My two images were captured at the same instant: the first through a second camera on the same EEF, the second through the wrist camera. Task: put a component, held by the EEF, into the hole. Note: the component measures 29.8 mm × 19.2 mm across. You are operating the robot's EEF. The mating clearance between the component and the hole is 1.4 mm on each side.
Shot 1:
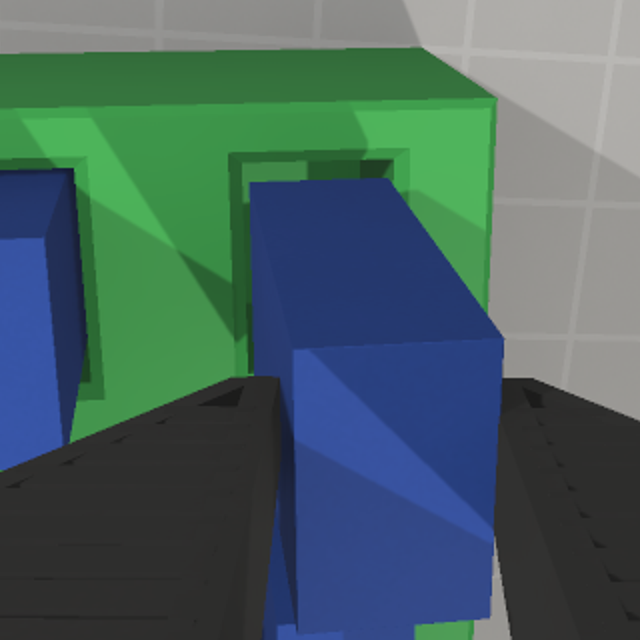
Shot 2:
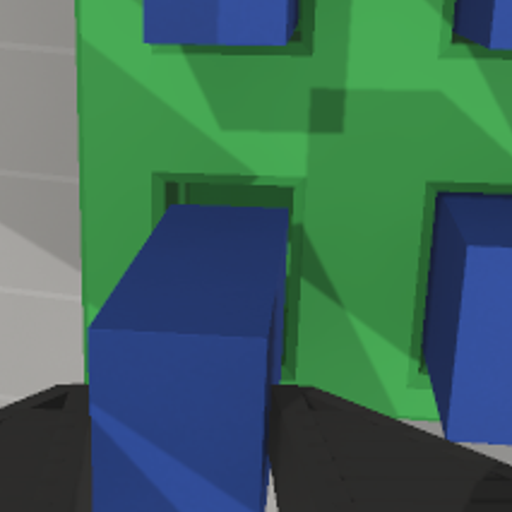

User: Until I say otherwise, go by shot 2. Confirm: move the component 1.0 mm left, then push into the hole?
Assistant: Yes. It's already straight, so go ahead.
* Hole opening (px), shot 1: (320, 273)
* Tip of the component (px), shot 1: (319, 282)
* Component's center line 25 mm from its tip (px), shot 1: (343, 347)
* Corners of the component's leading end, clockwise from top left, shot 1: (248, 181), (387, 177), (385, 375), (254, 382)
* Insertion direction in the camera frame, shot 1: [-0.15, -0.34, 0.93]
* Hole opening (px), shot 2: (225, 279)
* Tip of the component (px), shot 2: (227, 293)
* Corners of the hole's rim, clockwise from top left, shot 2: (163, 184), (293, 188), (284, 370), (162, 362)
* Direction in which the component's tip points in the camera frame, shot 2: [0.15, -0.34, 0.93]
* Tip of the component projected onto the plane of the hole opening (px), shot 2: (230, 282)
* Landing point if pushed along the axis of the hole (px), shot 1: (314, 269)
